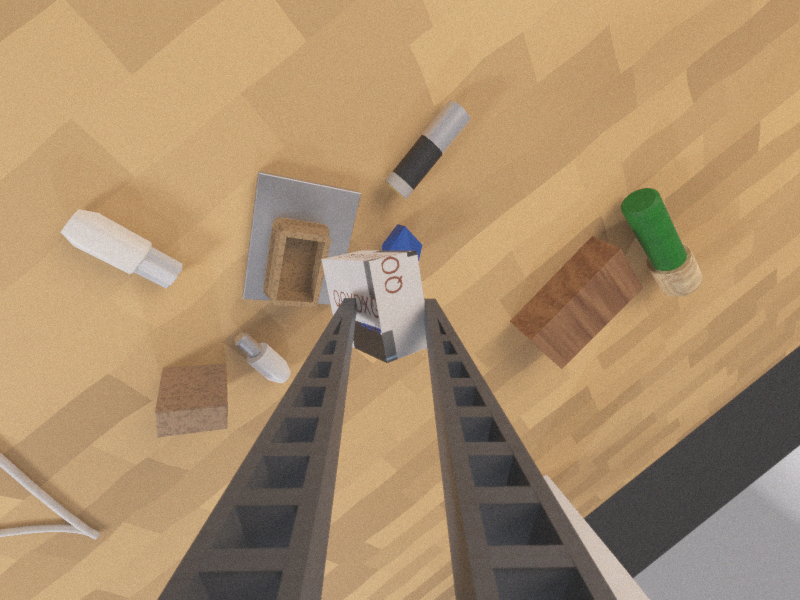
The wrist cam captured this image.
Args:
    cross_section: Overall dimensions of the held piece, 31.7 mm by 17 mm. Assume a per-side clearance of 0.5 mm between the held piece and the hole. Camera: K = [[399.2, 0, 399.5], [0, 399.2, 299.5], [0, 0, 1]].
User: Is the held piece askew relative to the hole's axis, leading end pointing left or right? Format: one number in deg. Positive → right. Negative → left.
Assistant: -18
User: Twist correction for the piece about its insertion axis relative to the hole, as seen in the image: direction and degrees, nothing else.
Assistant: clockwise 17°
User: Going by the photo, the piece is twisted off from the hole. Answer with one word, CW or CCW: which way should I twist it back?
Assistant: CW
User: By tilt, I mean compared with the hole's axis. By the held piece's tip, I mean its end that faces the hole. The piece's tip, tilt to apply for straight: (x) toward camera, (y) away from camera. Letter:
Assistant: x
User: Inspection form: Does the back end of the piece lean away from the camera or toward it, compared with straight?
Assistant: The back end leans 15° toward the camera.
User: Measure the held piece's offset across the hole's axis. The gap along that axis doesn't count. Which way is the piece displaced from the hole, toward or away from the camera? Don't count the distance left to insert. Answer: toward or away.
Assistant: toward
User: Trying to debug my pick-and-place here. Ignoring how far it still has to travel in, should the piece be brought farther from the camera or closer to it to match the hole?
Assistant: Farther
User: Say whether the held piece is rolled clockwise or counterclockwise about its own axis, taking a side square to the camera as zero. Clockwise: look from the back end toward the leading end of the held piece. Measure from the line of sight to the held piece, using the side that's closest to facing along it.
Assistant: counterclockwise
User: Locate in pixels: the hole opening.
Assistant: (300, 271)
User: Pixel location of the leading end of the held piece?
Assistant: (350, 295)
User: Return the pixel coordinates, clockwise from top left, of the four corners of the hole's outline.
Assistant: (286, 237), (324, 242), (312, 302), (276, 300)
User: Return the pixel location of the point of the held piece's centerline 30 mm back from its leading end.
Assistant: (390, 303)
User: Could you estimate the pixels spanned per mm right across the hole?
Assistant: 2.1
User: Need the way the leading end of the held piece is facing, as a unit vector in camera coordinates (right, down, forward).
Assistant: [-0.54, -0.10, 0.84]
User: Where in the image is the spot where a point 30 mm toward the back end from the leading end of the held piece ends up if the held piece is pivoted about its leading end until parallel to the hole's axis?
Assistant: (374, 337)
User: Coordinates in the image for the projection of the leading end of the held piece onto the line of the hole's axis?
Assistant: (321, 322)
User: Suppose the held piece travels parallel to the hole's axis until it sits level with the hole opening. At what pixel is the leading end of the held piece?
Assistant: (323, 249)
